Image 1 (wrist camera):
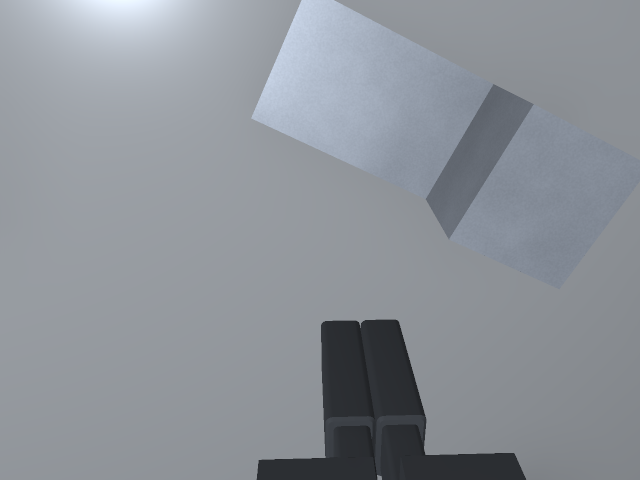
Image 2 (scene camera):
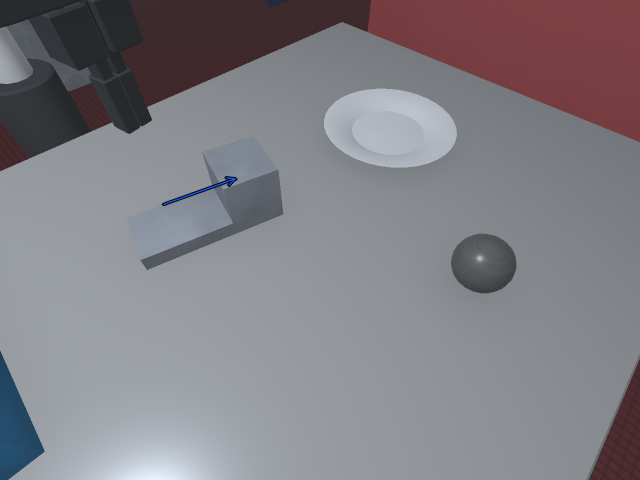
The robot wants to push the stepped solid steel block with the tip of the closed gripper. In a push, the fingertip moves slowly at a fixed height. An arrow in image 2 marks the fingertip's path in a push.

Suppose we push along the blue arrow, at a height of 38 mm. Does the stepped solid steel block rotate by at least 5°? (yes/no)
no
